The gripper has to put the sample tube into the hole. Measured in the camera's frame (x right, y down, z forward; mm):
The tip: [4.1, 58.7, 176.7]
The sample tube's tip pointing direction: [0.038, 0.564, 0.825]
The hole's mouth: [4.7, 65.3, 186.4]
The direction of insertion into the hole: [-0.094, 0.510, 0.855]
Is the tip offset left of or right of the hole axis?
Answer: left

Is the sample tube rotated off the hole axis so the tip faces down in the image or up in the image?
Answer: down

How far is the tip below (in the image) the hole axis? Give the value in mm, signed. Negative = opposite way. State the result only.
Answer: -0.7

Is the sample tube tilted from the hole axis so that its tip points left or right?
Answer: right
